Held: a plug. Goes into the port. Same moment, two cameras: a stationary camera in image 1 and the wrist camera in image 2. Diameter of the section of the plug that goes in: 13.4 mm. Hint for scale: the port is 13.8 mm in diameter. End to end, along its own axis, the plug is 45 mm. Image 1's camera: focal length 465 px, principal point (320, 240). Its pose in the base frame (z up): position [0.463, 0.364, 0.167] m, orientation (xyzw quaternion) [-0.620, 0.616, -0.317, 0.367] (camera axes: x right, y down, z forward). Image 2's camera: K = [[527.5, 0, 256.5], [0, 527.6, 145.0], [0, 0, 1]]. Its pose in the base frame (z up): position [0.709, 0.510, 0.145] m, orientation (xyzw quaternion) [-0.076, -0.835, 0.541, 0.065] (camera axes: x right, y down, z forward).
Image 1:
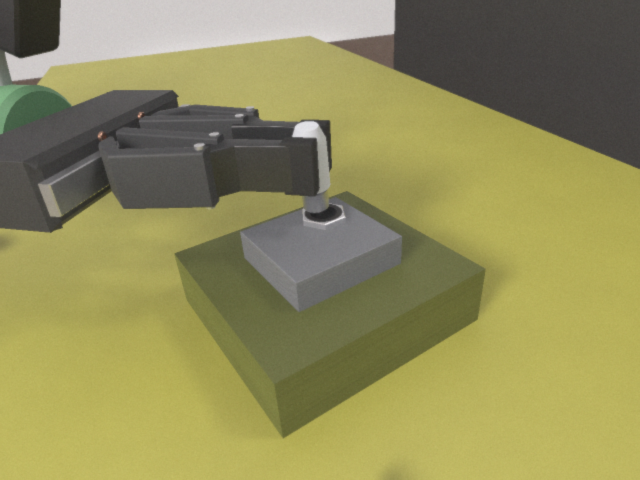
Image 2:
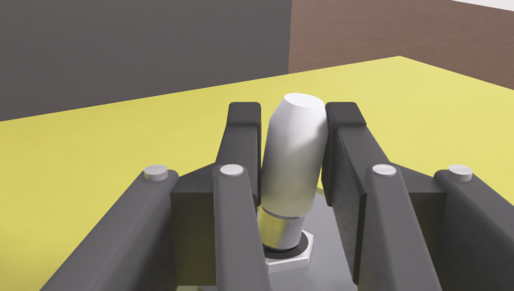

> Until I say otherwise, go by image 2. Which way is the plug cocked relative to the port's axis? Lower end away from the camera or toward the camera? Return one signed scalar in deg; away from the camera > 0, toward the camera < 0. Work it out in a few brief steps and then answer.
If it were straight, the plug would be seen about 56° from end-on
It's seen about 56° from end-on
Its tail end leans 56 - 56 = 0°
Answer: 0

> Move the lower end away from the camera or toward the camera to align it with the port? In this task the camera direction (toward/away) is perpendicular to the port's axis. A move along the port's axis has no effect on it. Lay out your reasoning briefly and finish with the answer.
Image 2: lower end at (277, 241), port at (276, 240)
Image 1: lower end at (316, 208), port at (323, 212)
Let g be the gap along the axis, d the offset away from image 2's camera, and s the offset to the right in image 2
s ≈ 0.1 mm
In image 2 it looks -0.2 mm out along the axis: 0.83 g + 0.56 d = -0.2
In image 1 it looks -3.3 mm across the axis (right is positive): 0.95 d - 0.32 s = -3.3
Solving: g = 2.1 mm, d = -3.4 mm
Answer: Away

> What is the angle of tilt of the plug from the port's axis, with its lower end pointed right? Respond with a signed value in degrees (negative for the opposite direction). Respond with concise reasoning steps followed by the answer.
Lower end at (277, 241)
30 mm back along its center line: (294, 152)
If it were straight, that would be at (281, 150)
The difference has a component of 12.6 px right
At about 3.6 px/mm, that's 12.6 / 3.6 = 3.5 mm
Its tail end leans asin(3.5 / 30) = 7° that way, so its lower end points left
Answer: -7
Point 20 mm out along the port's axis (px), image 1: (321, 176)
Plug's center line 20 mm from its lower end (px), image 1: (312, 174)
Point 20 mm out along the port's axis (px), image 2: (279, 183)
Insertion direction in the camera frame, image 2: [-0.03, 0.91, 0.41]
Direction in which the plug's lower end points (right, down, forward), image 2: [-0.14, 0.90, 0.41]
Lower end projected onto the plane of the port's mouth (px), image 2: (276, 246)
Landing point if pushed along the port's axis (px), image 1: (316, 212)
